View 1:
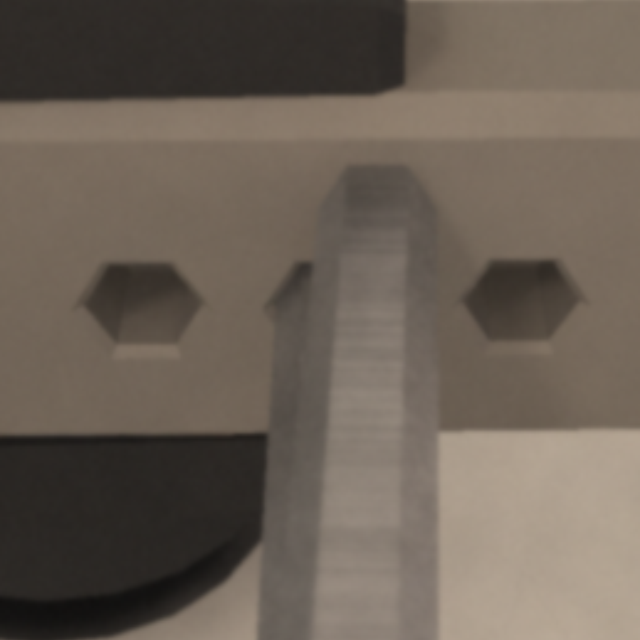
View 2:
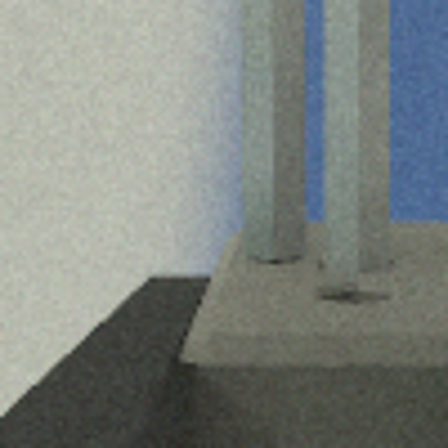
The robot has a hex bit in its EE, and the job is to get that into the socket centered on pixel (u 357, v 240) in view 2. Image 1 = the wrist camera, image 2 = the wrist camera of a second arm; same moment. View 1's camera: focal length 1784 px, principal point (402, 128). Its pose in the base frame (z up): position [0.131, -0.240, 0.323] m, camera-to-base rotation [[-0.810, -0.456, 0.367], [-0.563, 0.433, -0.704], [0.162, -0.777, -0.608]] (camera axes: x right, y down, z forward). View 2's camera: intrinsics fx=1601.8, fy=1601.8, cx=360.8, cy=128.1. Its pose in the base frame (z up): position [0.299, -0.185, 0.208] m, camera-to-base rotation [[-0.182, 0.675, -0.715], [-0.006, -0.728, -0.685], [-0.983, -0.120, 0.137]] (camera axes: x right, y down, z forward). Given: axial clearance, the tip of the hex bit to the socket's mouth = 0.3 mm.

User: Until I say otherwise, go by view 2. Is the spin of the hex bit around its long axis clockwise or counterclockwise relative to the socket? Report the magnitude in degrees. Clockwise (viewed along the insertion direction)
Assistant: 0.3° counterclockwise
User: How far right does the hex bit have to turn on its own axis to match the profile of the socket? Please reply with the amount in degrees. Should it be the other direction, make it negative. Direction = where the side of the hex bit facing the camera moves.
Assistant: -0.3
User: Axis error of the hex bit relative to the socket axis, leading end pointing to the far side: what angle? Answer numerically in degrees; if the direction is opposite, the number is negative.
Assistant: +2.3
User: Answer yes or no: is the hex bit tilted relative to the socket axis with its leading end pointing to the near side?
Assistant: No
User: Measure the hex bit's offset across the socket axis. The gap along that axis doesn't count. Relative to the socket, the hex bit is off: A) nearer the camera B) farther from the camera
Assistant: A
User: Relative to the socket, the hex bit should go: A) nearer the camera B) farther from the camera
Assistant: B
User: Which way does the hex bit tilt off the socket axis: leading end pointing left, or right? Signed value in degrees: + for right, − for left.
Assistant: +0.1
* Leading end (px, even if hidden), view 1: (378, 204)
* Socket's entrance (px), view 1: (521, 307)
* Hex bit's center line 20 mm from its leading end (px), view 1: (369, 391)
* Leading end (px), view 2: (275, 256)
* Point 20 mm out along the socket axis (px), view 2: (357, 80)
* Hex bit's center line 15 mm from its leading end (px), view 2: (274, 130)
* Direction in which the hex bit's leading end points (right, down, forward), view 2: [0.00, 0.99, 0.17]
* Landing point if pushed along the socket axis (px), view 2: (275, 258)
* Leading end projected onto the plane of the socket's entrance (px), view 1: (378, 201)
